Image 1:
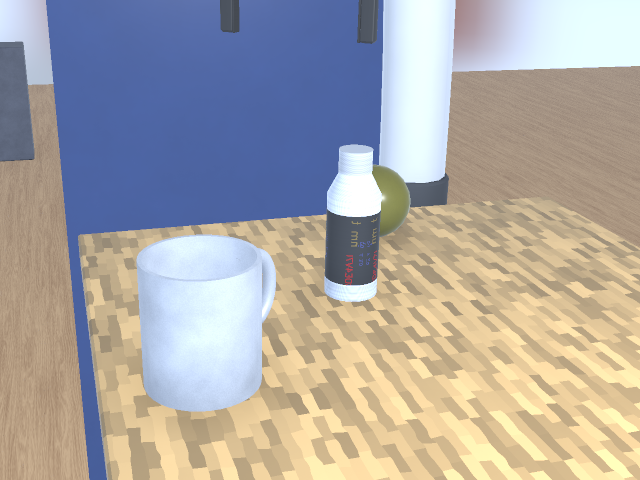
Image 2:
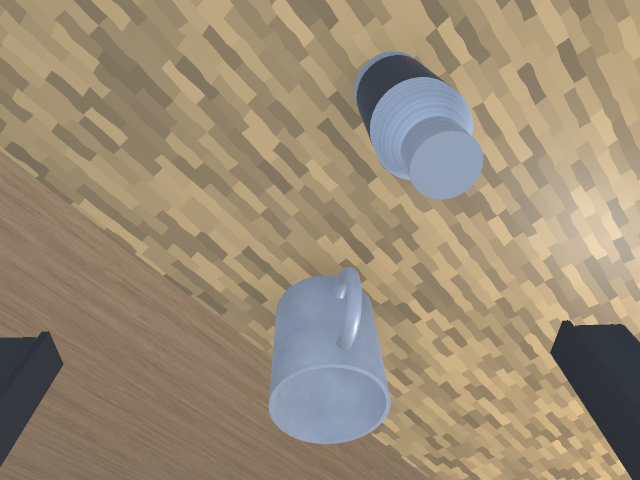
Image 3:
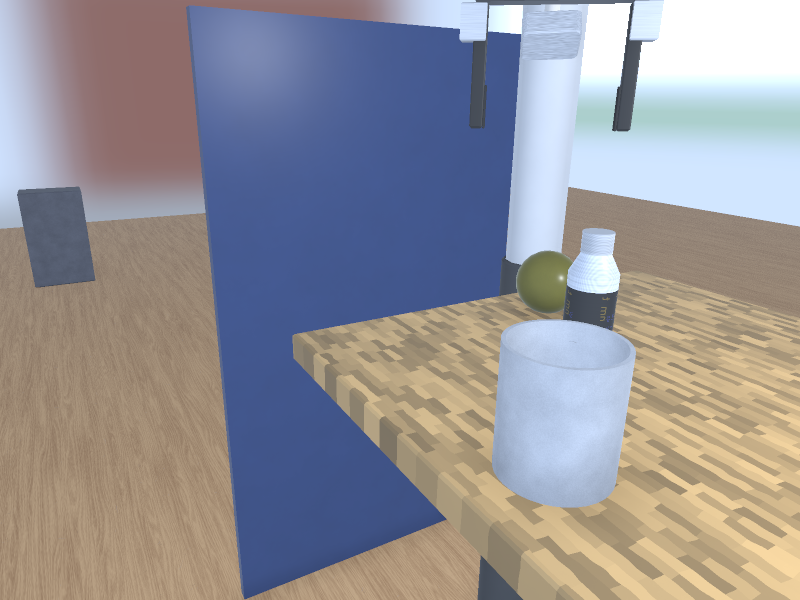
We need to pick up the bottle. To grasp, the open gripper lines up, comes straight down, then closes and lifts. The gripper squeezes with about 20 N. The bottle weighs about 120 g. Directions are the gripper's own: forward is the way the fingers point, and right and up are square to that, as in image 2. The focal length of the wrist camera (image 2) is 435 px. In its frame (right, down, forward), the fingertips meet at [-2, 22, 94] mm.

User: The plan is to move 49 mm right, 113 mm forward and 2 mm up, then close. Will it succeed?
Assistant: Yes

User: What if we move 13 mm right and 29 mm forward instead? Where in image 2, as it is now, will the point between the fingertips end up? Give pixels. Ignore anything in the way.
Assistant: [356, 264]

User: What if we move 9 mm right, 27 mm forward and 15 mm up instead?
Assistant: [346, 217]

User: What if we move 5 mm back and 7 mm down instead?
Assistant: [310, 380]

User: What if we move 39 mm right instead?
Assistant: [487, 337]

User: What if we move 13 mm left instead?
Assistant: [250, 342]

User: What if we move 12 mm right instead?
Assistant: [366, 340]

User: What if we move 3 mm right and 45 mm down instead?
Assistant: [323, 463]

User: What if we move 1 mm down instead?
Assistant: [310, 345]
